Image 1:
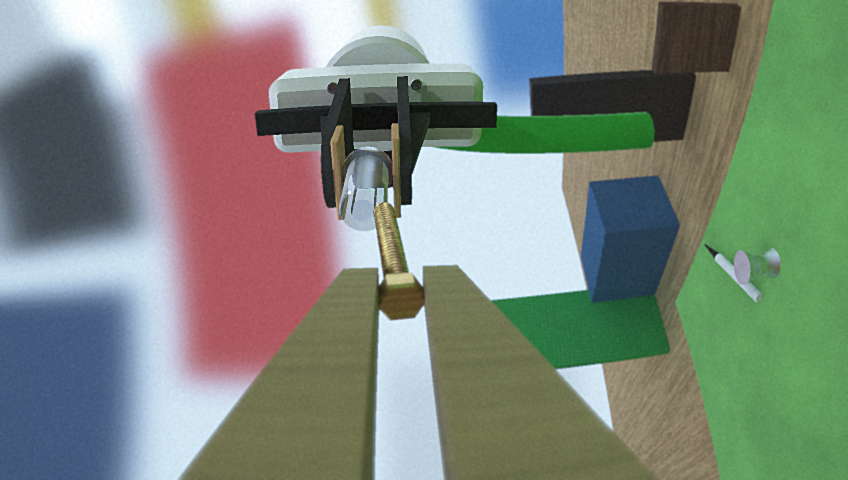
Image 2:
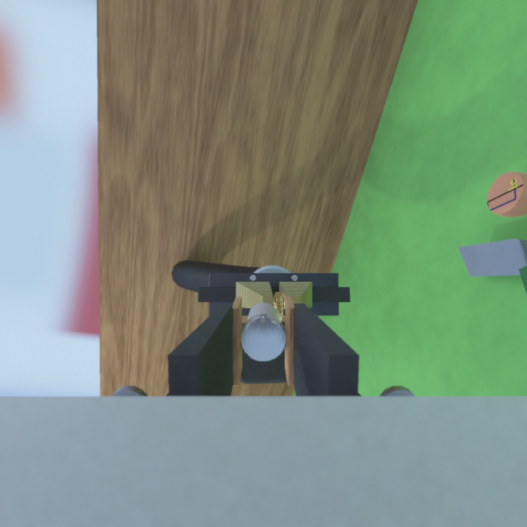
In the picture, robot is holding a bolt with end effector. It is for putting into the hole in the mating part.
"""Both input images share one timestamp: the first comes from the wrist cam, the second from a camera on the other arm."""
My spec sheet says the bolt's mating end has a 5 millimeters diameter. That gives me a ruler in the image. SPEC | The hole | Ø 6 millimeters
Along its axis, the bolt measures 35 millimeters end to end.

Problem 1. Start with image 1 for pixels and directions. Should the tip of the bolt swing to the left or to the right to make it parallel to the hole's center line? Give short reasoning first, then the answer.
Tip at (384, 210)
30 mm back along its center line: (398, 286)
If it were straight, that would be at (382, 286)
The difference has a component of 16.2 px to the right
At about 5.6 px/mm, that's 16.2 / 5.6 = 2.9 mm
Its tail end leans asin(2.9 / 30) = 6° that way, so its tip points to the left
Answer: right
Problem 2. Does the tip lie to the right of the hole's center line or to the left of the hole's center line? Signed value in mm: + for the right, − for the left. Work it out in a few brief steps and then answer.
Tip at (384, 210), hole at (363, 210)
Gap along the axis ≈ 2.9 mm
Pushed straight in, it lands at (384, 205)
Its miss has a component of 20.6 px to the right
Scale that way ≈ 4.17 px/mm
Offset = 20.6 / 4.17 = 4.9 mm
Answer: 4.9
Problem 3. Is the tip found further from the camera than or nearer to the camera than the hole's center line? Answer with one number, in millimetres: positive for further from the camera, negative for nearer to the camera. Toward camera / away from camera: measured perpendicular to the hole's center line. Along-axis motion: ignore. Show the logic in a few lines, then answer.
Tip at (384, 210), hole at (363, 210)
Gap along the axis ≈ 2.9 mm
Pushed straight in, it lands at (384, 205)
Its miss has a component of 7.0 px nearer to the camera
Scale that way ≈ 3.75 px/mm
Offset = 7.0 / 3.75 = 1.9 mm
Answer: -1.9
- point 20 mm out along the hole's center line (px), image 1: (358, 255)
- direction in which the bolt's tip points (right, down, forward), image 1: [-0.16, -0.50, 0.85]
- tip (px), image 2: (276, 318)
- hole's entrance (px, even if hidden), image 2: (263, 317)
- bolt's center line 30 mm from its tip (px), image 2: (279, 301)
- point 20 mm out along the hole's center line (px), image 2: (263, 305)
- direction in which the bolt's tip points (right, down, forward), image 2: [-0.10, 0.11, -0.99]
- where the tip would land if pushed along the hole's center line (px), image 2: (276, 320)
